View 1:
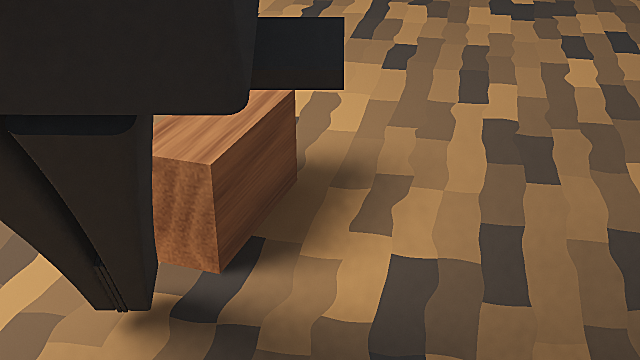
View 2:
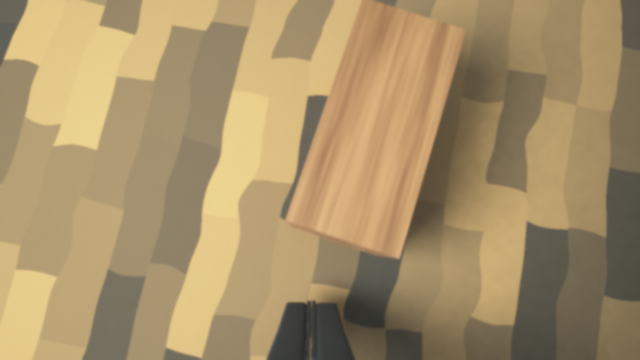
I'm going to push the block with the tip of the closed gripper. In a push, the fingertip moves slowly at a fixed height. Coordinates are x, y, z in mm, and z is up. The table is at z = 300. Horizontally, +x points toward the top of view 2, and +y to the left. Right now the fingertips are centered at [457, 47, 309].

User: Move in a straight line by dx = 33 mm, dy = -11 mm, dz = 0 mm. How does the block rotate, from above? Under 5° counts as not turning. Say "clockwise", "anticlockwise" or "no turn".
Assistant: no turn

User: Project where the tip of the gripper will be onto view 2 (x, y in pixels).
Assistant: [344, 217]

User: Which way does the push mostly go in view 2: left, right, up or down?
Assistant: up

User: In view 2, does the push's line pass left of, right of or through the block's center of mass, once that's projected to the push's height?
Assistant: Through it
